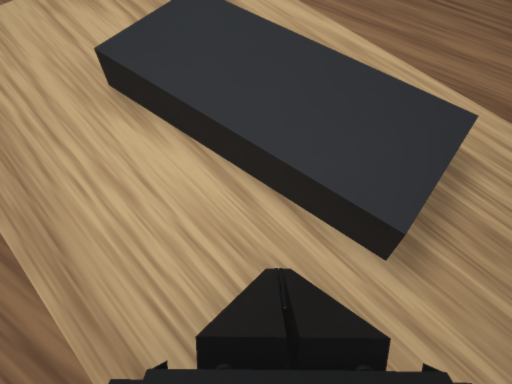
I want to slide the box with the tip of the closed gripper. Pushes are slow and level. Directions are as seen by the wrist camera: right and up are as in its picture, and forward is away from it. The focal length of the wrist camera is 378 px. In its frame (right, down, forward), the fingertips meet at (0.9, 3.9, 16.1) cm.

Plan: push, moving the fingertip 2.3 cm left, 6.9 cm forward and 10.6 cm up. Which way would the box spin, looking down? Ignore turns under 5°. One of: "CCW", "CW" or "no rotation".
CW

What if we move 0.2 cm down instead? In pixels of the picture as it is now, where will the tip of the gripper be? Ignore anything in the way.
(277, 290)

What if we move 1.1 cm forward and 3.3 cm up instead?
(276, 206)
